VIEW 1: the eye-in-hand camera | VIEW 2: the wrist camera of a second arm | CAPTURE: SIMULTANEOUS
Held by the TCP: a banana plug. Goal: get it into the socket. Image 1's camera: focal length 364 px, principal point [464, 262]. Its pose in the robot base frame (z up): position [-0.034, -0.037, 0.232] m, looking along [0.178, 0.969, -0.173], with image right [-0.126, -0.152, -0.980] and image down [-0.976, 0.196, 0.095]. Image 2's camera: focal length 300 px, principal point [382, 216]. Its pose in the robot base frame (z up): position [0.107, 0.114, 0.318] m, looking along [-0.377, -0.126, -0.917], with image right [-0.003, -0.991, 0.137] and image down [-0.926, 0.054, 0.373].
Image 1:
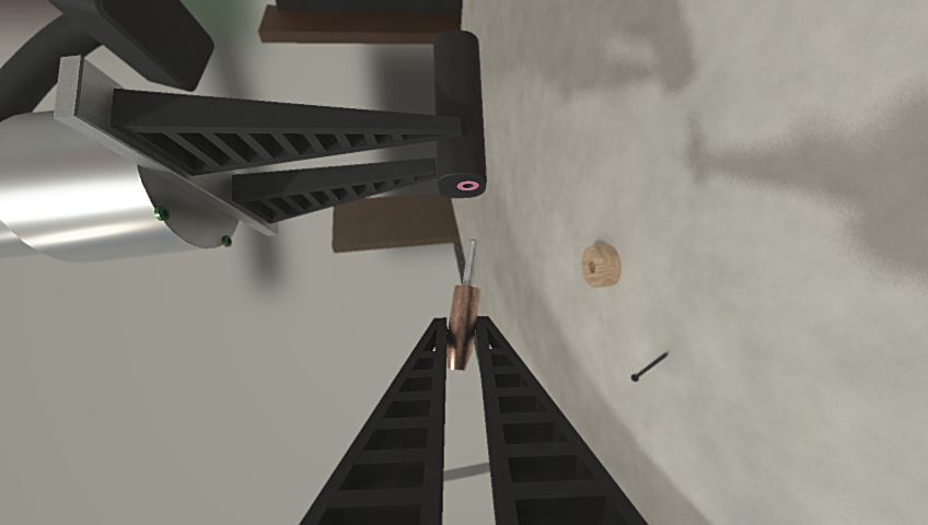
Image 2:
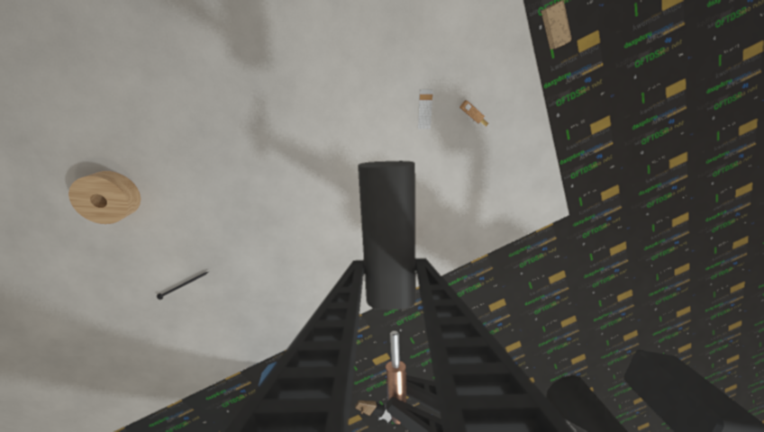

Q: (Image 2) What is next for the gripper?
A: Swing the banana plug's back end 10.4° away from the viewer, pivoting on its tip. Move the banana plug 1 mm toward the viewer. Then guide it straight in.

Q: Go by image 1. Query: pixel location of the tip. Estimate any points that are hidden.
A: [474, 240]

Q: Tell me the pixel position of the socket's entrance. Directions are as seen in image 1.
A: [468, 185]

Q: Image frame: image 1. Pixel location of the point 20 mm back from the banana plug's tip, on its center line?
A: [466, 293]

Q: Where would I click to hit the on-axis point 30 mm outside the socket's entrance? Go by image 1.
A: [471, 261]

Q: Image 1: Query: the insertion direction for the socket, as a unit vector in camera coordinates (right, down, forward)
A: [-0.04, -0.98, 0.21]

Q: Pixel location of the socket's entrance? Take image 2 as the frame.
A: [393, 295]

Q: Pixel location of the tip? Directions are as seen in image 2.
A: [394, 332]

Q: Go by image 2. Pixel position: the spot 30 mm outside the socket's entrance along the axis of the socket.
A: [395, 347]

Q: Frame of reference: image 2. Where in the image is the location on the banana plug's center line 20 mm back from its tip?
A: [395, 370]

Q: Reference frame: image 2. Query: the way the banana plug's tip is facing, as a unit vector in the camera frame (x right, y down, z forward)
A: [-0.04, -0.99, -0.12]

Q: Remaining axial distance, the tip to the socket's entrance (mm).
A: 22 mm

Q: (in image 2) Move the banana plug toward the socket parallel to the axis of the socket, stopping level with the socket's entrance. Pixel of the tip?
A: [393, 293]

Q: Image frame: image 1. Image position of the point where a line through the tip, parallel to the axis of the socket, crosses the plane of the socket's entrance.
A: [471, 185]

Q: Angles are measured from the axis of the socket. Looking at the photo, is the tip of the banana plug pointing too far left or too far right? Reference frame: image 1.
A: It's pointing too far right.

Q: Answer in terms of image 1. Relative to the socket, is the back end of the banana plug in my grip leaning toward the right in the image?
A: No
